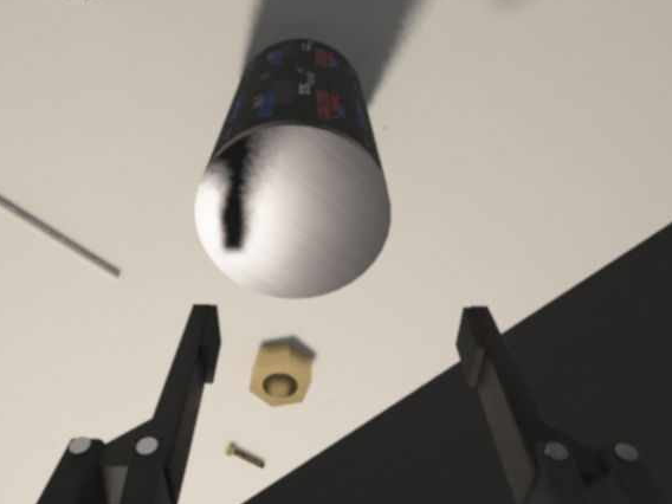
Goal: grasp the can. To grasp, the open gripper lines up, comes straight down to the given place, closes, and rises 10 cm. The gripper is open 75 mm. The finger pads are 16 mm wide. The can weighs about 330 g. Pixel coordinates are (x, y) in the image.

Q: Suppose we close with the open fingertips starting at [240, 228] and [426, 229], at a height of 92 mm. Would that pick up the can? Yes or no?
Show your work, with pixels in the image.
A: Way in: a finger hits the can at [228, 253].
Answer: No
